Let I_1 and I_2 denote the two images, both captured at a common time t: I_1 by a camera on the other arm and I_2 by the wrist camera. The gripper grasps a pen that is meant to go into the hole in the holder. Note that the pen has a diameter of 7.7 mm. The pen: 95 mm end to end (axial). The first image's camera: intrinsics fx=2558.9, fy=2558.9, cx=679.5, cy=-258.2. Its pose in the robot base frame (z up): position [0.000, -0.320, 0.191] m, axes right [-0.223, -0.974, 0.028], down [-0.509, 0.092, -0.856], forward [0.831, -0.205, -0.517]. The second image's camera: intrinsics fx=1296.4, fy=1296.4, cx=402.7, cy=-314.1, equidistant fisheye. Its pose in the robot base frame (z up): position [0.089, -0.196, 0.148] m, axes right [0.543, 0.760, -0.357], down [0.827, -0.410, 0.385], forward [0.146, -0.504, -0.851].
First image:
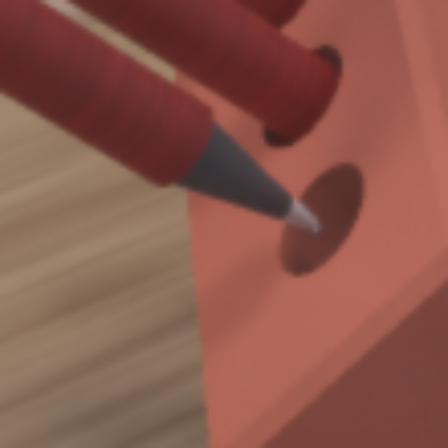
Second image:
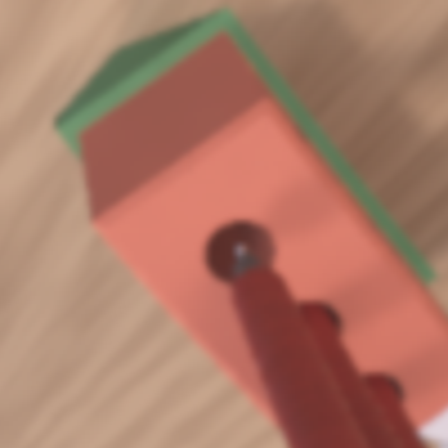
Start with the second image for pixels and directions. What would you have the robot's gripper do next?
It's lined up and straight, so slide it straight in.

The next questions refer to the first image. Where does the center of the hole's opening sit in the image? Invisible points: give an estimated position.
[321, 219]

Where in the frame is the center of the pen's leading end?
[316, 227]

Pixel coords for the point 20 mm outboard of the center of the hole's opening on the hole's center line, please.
[139, 108]

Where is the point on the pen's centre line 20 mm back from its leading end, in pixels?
[135, 116]

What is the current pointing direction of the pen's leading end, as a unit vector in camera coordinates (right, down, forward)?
[0.66, 0.55, 0.51]

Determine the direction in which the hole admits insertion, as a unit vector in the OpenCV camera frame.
[0.67, 0.54, 0.51]

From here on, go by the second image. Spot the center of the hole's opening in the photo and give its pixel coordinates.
[240, 253]

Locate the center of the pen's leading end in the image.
[240, 248]

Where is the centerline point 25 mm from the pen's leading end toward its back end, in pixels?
[273, 326]

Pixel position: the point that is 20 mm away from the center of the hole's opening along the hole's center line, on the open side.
[266, 314]

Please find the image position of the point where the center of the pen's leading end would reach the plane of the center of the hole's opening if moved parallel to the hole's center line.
[240, 247]

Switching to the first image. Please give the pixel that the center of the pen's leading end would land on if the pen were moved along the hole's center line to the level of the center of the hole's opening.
[318, 228]

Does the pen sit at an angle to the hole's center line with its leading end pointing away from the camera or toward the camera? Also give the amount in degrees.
0°
